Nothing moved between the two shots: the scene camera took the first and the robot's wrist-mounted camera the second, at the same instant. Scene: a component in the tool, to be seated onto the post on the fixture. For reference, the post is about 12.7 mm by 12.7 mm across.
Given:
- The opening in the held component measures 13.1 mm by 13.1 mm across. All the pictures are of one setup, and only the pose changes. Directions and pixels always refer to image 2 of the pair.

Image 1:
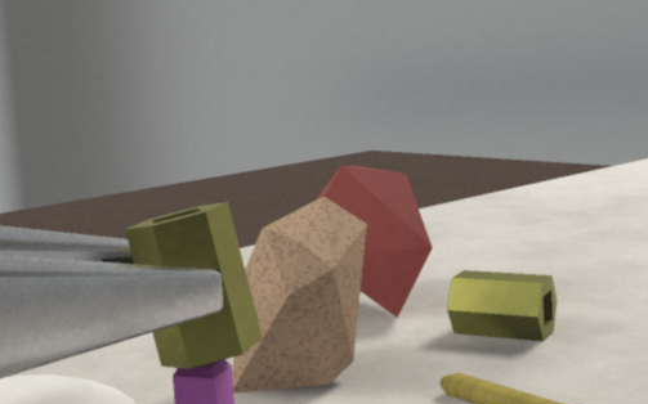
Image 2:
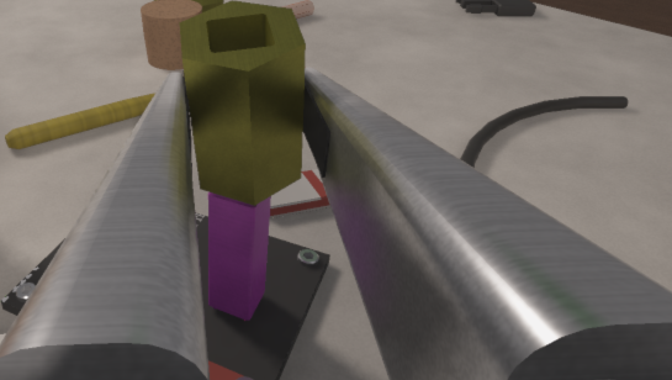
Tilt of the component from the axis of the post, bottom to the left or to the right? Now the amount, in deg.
4° right

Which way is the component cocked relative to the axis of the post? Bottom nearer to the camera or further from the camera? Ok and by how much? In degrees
11° further
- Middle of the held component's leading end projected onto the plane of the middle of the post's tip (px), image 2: [246, 174]

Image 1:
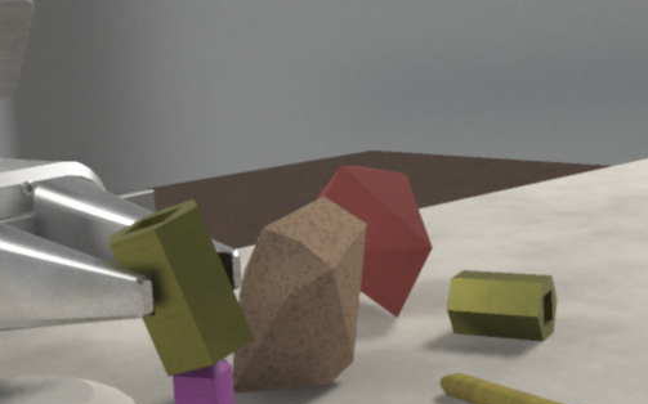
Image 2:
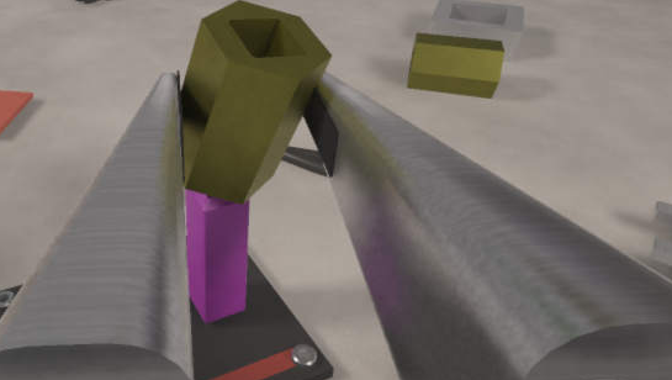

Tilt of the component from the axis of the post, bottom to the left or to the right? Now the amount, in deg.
15° left

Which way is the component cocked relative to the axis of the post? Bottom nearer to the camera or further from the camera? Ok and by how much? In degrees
12° further
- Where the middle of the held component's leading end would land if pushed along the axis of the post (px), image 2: [218, 175]

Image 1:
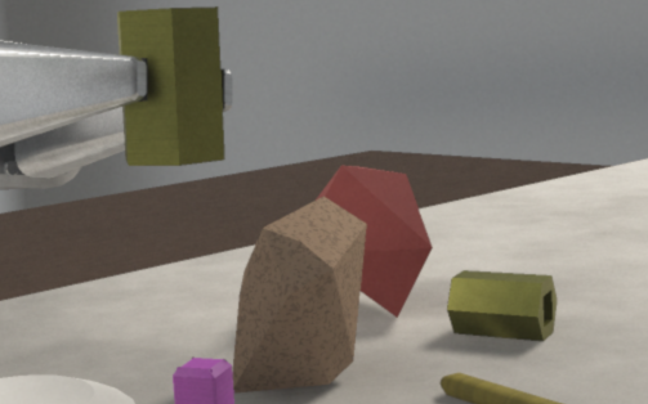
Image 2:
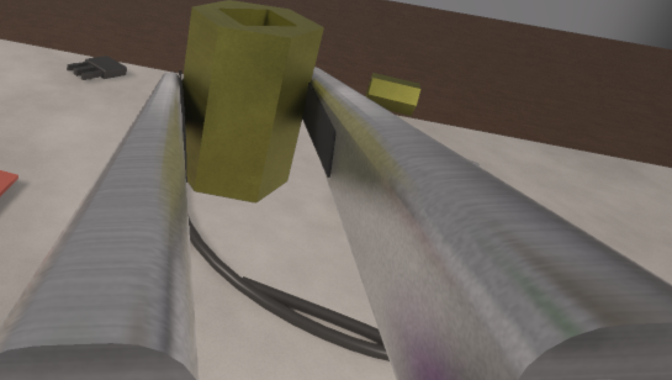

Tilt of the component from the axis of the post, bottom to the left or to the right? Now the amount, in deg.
1° right

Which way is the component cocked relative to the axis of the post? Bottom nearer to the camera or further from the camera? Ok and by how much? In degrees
0°
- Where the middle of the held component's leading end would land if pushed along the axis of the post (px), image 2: [193, 339]

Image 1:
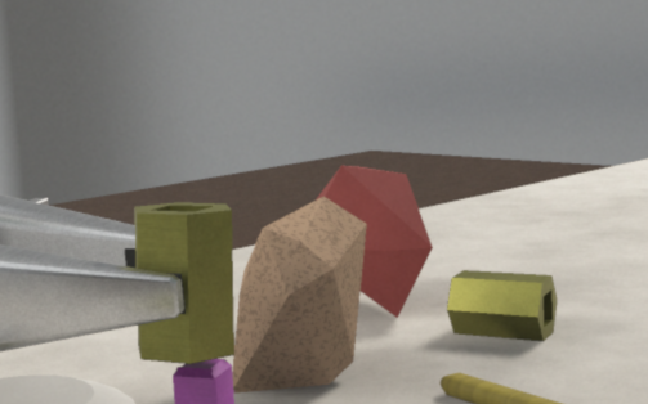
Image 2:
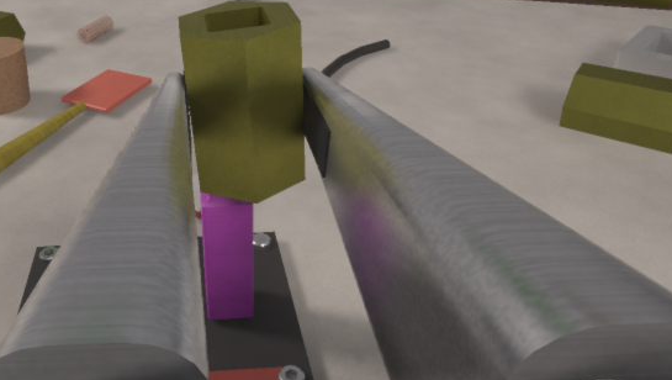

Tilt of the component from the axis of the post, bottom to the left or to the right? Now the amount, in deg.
4° right

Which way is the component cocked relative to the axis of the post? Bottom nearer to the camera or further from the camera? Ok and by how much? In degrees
1° nearer
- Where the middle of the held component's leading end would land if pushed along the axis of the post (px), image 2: [248, 187]

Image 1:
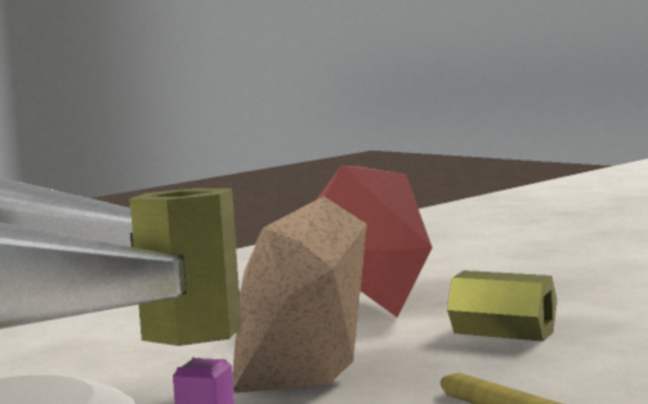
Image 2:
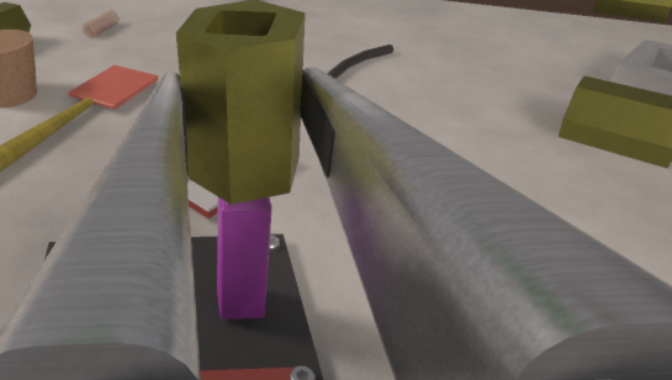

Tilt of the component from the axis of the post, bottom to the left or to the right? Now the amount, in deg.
3° right

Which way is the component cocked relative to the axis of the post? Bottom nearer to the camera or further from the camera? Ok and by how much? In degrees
2° further
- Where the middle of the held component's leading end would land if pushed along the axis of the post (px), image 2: [243, 194]
